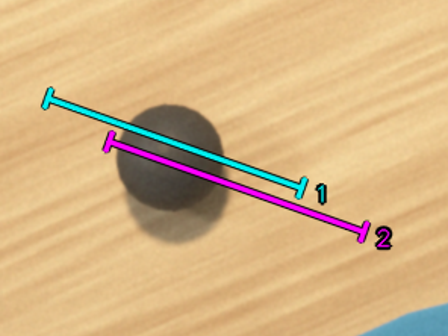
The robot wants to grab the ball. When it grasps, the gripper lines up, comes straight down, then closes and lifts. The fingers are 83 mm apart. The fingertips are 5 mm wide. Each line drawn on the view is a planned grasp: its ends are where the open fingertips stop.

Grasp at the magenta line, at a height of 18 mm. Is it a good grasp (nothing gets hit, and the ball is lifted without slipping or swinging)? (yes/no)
yes
